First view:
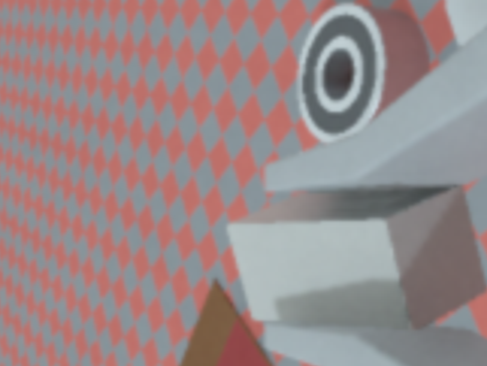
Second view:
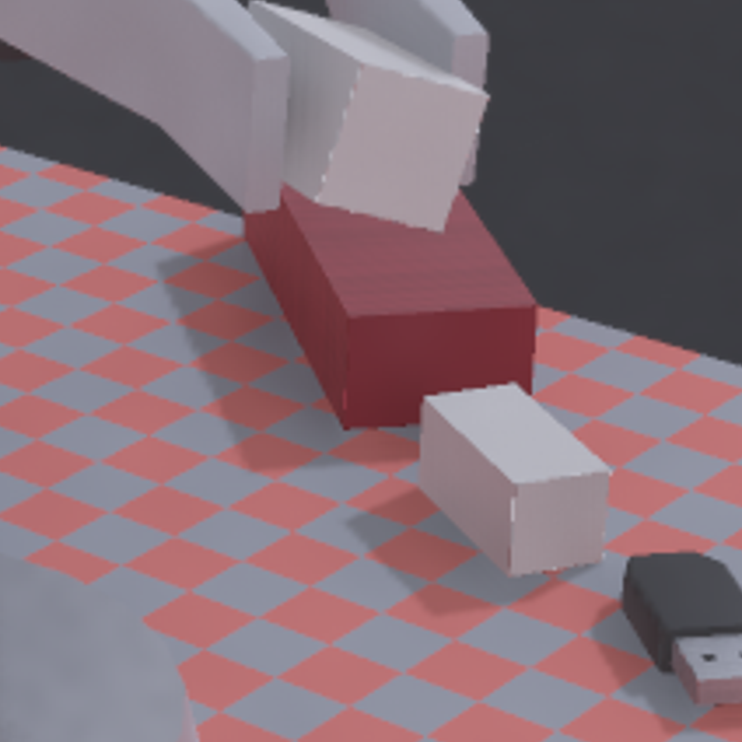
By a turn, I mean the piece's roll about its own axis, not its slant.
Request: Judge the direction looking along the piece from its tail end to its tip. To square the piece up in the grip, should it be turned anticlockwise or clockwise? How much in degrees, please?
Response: 19.6 degrees clockwise
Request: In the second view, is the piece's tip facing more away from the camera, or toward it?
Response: toward
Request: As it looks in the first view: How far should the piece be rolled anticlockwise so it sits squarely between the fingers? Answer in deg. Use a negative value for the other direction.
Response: -19.6
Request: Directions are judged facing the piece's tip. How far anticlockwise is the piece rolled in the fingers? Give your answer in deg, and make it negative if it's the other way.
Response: -19.6
